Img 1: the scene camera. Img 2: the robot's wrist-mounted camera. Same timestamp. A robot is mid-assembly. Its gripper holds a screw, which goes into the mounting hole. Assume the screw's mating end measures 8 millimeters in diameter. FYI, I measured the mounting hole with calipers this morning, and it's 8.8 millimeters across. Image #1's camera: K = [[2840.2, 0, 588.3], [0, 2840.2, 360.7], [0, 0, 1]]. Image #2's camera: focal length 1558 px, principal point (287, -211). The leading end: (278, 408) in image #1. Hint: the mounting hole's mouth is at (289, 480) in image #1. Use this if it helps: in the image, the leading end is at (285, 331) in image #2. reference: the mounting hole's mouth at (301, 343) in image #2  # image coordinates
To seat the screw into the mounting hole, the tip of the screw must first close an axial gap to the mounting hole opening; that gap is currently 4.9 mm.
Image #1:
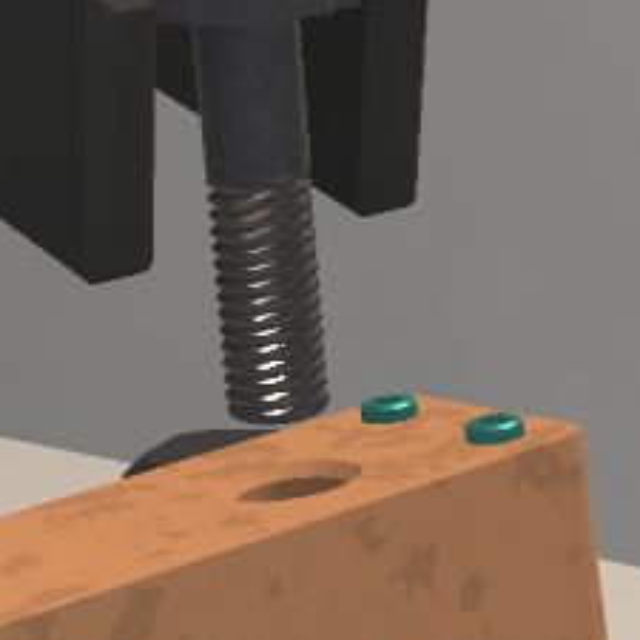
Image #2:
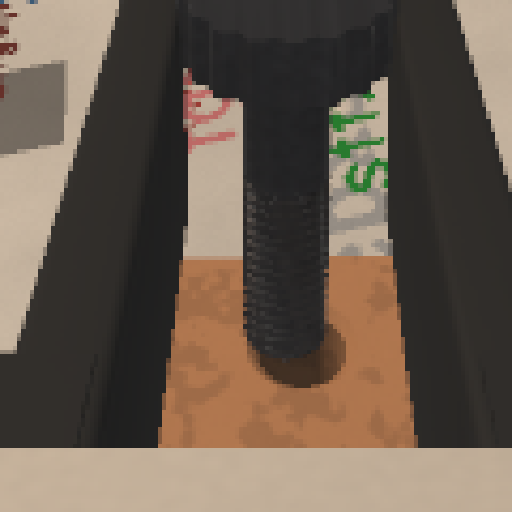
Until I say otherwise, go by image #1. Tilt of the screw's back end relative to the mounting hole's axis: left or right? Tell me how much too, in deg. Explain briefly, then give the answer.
Leading end at (278, 408)
30 mm back along its center line: (245, 20)
If it were straight, that would be at (219, 16)
The difference has a component of 24.9 px right
At about 13.75 px/mm, that's 24.9 / 13.75 = 1.8 mm
Its back end leans asin(1.8 / 30) = 3° that way, so its leading end points left
Answer: Right, 3°
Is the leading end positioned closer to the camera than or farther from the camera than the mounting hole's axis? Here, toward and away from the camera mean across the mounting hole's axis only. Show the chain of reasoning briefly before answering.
Image #1: leading end at (278, 408), mounting hole at (289, 480)
Image #2: leading end at (285, 331), mounting hole at (301, 343)
Let g be the gap along the axis, d the offset away from image #1's camera, and s the offset to the right in image #1
s ≈ 0.0 mm
In image #1 it looks 5.5 mm out along the axis: 0.97 g + 0.25 d = 5.5
In image #2 it looks 1.0 mm out along the axis: 0.65 g - 0.66 d + 0.38 s = 1.0
Solving: g = 4.8 mm, d = 3.2 mm
Answer: Farther
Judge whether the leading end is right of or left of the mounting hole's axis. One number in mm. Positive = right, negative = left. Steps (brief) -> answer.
Leading end at (278, 408), mounting hole at (289, 480)
Gap along the axis ≈ 4.9 mm
Pushed straight in, it lands at (287, 469)
Its miss has a component of 0.7 px left
Scale that way ≈ 13.26 px/mm
Offset = 0.7 / 13.26 = 0.1 mm
Answer: -0.1
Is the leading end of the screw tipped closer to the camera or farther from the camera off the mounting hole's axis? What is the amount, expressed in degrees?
Farther, 6°
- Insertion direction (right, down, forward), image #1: [0.12, 0.97, 0.23]
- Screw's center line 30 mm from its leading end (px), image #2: (286, 63)
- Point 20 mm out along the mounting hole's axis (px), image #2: (303, 193)
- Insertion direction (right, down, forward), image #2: [0.00, 0.86, 0.50]
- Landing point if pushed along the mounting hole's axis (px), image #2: (285, 366)
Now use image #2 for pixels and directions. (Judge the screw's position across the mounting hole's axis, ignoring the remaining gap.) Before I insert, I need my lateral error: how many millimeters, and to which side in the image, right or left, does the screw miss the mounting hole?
1.6 mm, left
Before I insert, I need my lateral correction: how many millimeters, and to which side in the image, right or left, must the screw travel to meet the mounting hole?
1.6 mm, right
